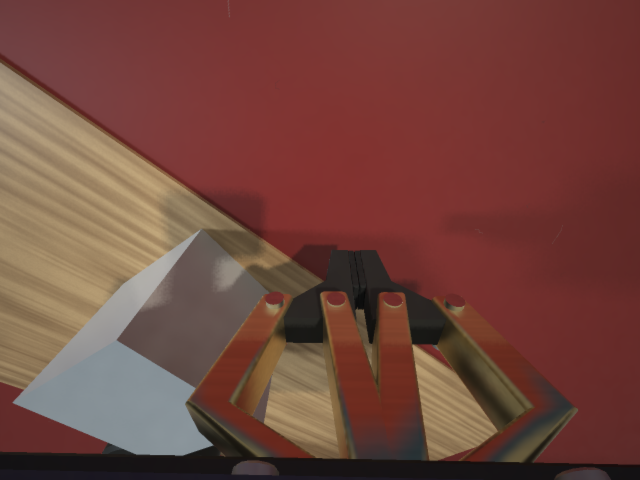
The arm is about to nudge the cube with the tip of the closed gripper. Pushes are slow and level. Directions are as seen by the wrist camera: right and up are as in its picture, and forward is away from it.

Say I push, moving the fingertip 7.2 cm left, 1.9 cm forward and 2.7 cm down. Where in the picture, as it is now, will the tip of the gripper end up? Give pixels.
(171, 323)

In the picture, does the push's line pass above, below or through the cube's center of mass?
Above it

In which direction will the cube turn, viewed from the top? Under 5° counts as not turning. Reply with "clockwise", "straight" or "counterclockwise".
counterclockwise

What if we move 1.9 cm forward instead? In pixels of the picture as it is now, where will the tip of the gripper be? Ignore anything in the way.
(347, 257)

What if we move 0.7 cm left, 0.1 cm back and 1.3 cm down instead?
(332, 300)

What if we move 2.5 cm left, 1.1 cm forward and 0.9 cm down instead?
(284, 281)

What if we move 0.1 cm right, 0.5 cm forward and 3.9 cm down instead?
(353, 370)
